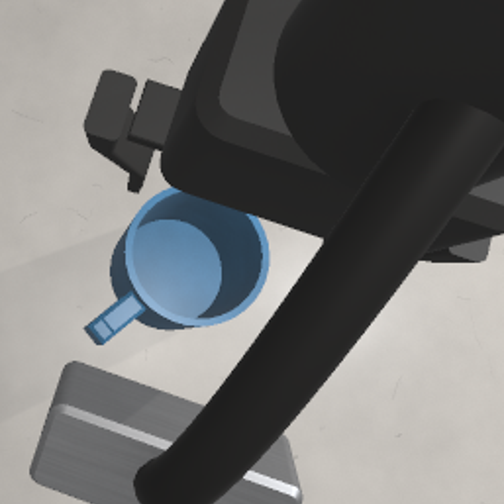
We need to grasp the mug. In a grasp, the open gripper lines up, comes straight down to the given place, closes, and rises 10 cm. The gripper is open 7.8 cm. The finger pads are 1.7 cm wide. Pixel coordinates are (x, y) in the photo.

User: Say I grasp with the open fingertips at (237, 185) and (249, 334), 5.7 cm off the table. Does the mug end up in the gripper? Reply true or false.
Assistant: false
